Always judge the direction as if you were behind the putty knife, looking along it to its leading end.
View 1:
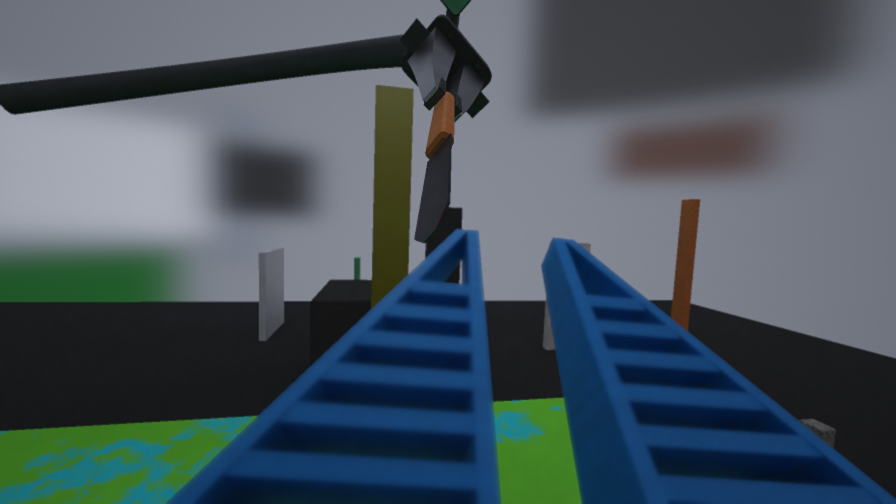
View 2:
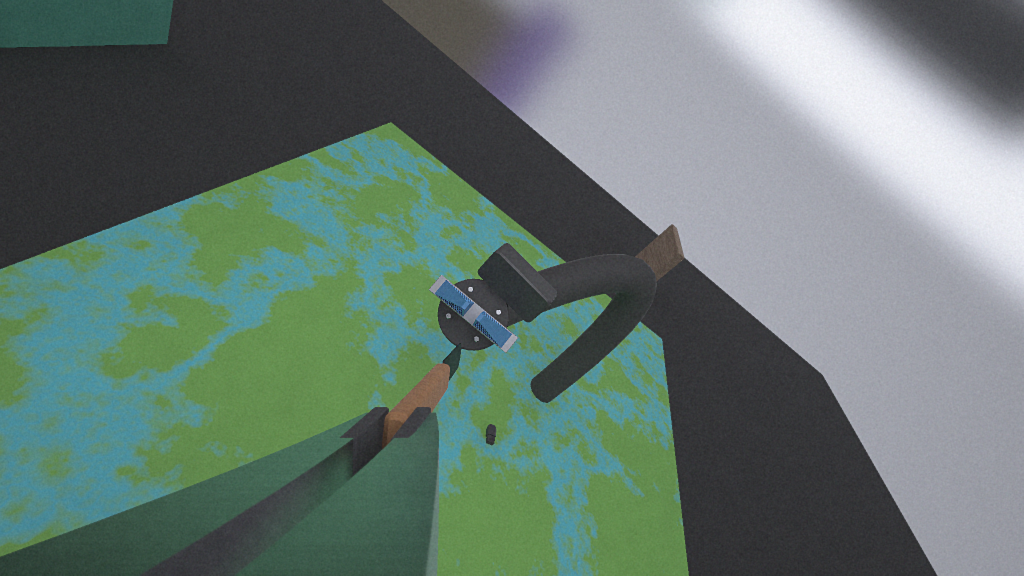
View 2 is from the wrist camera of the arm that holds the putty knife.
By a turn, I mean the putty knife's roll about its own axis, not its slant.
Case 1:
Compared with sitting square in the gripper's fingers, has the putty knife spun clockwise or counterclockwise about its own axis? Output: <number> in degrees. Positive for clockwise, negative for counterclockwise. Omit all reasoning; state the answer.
7
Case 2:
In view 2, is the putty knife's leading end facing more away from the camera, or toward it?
Away
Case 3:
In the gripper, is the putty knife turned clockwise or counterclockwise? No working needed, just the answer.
Clockwise
